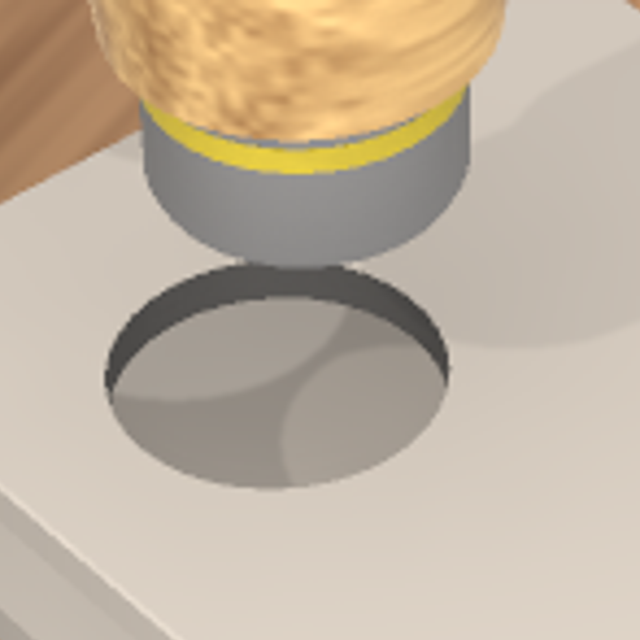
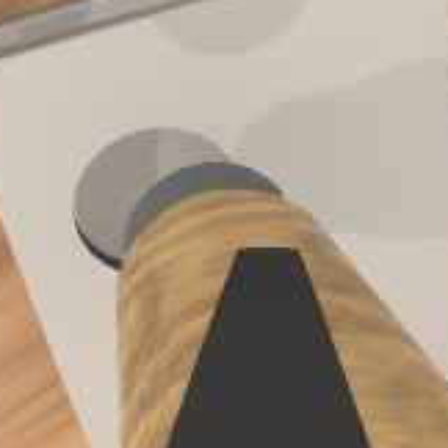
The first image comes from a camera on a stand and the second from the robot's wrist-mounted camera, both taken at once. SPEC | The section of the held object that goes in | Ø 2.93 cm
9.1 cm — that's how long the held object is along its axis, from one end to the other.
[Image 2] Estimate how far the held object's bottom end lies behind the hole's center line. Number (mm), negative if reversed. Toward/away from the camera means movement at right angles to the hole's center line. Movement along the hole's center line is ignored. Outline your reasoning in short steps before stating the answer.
Image 2: tip at [207, 234], hole at [158, 204]
Image 1: tip at [307, 166], hole at [277, 371]
Let g be the gap along the axis, d the offset away from image 2's camera, and s the offset to the right in image 2
s ≈ 6.6 mm
In image 2 it looks 7.4 mm out along the axis: 0.5 g + 0.87 d - 0.03 s = 7.4
In image 1 it looks 18.0 mm out along the axis: 0.75 g - 0.5 d + 0.42 s = 18.0
Solving: g = 18.9 mm, d = -2.1 mm
=> -2.1
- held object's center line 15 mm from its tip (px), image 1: [301, 29]
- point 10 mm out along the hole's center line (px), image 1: [272, 287]
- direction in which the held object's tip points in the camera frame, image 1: [0.02, 0.64, 0.77]
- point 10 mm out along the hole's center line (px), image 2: [166, 231]
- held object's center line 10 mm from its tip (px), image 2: [219, 265]
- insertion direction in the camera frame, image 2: [-0.23, -0.57, 0.79]
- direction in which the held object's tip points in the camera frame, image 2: [-0.23, -0.57, 0.79]
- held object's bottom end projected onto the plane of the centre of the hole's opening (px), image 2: [188, 184]
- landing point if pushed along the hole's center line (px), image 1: [314, 328]

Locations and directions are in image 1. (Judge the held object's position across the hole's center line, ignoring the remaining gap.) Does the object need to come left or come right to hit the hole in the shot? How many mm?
Left, 3.7 mm

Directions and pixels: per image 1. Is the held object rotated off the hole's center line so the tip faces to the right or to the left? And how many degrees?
0°
